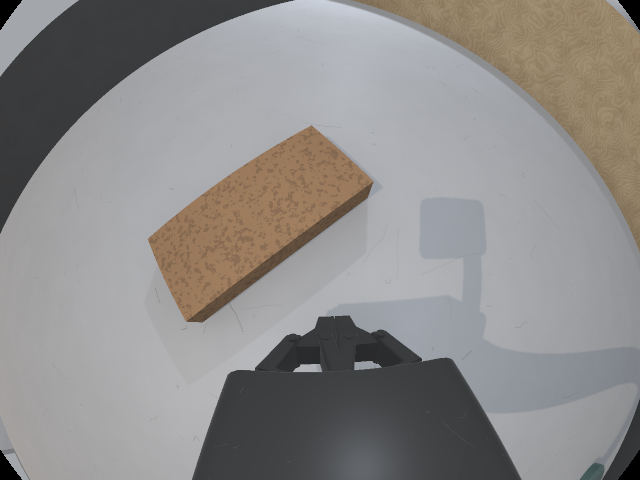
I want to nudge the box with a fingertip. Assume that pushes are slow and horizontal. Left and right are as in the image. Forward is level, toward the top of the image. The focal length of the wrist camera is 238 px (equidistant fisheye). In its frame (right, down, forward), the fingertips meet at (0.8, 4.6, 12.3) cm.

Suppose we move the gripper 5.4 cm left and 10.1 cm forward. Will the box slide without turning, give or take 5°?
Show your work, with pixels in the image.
The push goes from (334, 324) to (253, 168).
In the image, it goes mostly up.
The center of mass is at (255, 216). Projected to the push's height, it's at (253, 211).
The push's line passes right of the center of mass.
Pushing up, right of the center of mass, turns it counterclockwise.
Answer: No.

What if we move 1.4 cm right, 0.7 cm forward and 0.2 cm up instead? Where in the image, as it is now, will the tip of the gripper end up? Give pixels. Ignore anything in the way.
(359, 311)
